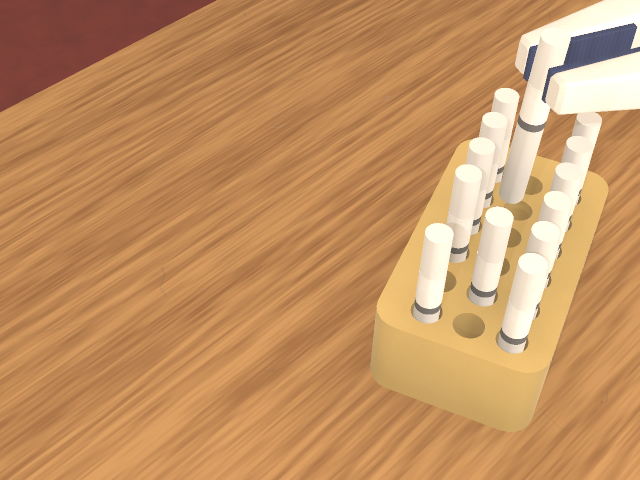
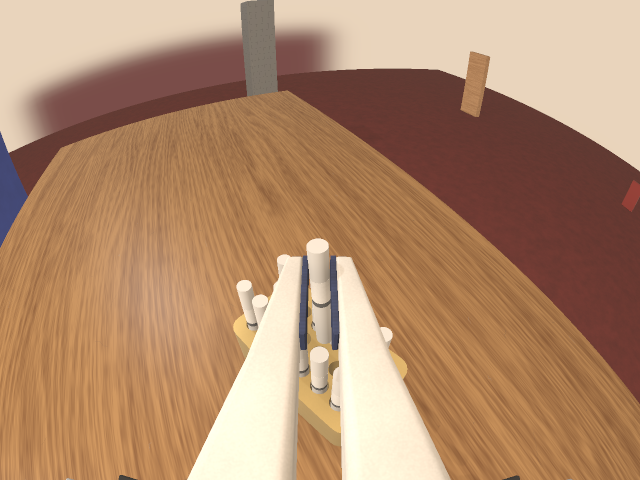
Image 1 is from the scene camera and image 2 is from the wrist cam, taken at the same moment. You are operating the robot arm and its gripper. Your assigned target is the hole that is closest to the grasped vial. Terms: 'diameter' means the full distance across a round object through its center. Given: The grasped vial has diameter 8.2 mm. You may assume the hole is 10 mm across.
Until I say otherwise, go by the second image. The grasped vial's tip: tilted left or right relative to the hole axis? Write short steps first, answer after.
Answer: Tip at (324, 338)
50 mm back along its center line: (319, 272)
If it were straight, that would be at (326, 272)
The difference has a component of 6.5 px left
At about 2.53 px/mm, that's 6.5 / 2.53 = 2.6 mm
Its top leans asin(2.6 / 50) = 3° that way, so its tip points right
So: right
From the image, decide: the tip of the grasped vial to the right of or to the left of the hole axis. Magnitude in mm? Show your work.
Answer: Tip at (324, 338), hole at (319, 353)
Gap along the axis ≈ 16.9 mm
Pushed straight in, it lands at (324, 353)
Its miss has a component of 4.7 px right
Scale that way ≈ 1.8 px/mm
Offset = 4.7 / 1.8 = 2.6 mm
So: right, 2.6 mm
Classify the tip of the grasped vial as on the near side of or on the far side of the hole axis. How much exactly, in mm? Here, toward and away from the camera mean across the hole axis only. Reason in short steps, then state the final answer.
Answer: The second image: tip at (324, 338), hole at (319, 353)
The first image: tip at (510, 195), hole at (506, 236)
Let g be the gap along the axis, d the offset away from the second image's camera, and s the offset to the right in the second image
s ≈ 2.6 mm
In the second image it looks 8.1 mm out along the axis: 0.47 g + 0.88 d - 0.01 s = 8.1
In the first image it looks 13.3 mm out along the axis: 0.7 g - 0.43 d + 0.57 s = 13.3
Solving: g = 17.0 mm, d = 0.2 mm
So: far side, 0.2 mm
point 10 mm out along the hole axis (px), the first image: (511, 215)
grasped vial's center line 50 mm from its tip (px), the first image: (544, 76)
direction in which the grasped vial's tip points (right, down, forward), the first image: [-0.05, 0.65, 0.76]
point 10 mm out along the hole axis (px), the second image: (319, 344)
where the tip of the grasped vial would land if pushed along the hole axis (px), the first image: (502, 231)
